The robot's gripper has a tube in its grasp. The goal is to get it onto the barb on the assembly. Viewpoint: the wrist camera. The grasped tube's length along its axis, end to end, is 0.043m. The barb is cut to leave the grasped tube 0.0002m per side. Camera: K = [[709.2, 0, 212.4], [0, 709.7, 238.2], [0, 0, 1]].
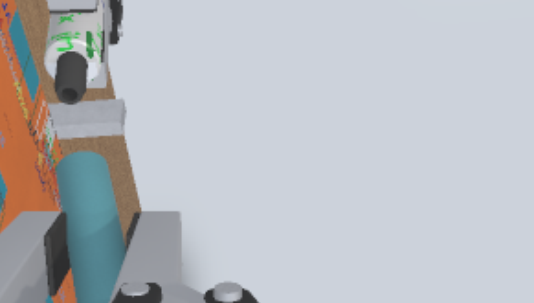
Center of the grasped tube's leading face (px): (81, 168)
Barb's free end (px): (69, 94)
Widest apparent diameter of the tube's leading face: 52 px
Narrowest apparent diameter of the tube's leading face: 35 px
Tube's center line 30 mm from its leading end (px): (100, 264)
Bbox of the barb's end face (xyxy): [56, 84, 82, 104]
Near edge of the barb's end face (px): (70, 84)
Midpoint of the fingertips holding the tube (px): (102, 239)
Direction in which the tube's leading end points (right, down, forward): [-0.24, -0.79, 0.56]
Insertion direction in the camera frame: [-0.08, -0.74, 0.67]
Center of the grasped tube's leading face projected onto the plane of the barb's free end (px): (86, 102)

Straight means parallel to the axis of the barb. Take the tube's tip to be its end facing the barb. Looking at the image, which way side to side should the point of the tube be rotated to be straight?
Right

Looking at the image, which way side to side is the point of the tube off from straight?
Left
